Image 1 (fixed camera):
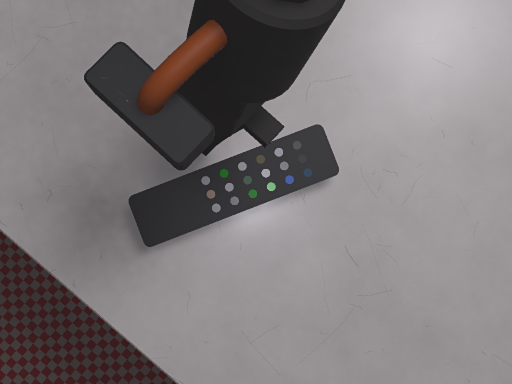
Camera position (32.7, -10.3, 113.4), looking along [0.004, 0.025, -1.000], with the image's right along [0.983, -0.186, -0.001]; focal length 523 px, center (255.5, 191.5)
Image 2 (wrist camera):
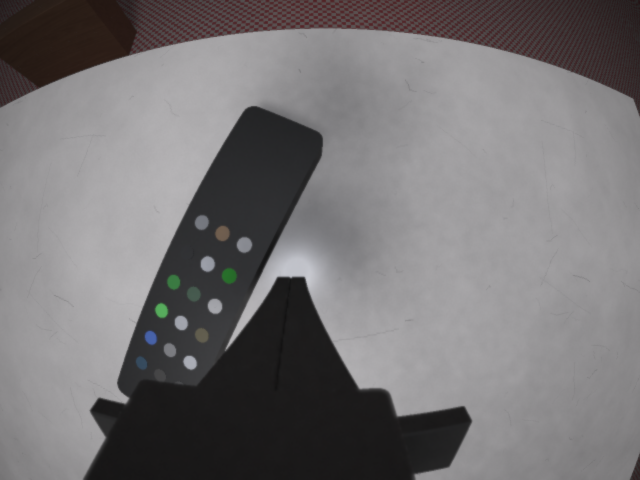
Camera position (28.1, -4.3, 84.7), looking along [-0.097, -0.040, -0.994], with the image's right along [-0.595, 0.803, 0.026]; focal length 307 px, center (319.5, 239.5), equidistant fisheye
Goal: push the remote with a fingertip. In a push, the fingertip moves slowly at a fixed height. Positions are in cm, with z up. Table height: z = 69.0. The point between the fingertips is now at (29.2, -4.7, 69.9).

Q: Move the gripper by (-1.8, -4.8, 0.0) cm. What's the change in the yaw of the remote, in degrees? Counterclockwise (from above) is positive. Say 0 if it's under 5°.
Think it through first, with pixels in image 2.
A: The push goes from (291, 283) to (237, 195).
In image 2, it goes mostly up.
The center of mass is at (210, 271).
The push's line passes right of the center of mass.
Pushing up, right of the center of mass, turns it counterclockwise.
Answer: 22

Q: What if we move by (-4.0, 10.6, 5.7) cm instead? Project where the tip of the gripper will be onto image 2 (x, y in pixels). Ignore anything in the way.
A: (561, 356)

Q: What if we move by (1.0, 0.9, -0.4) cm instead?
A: (293, 309)

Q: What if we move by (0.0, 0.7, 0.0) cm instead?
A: (303, 292)

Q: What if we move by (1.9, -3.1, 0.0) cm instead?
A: (218, 276)
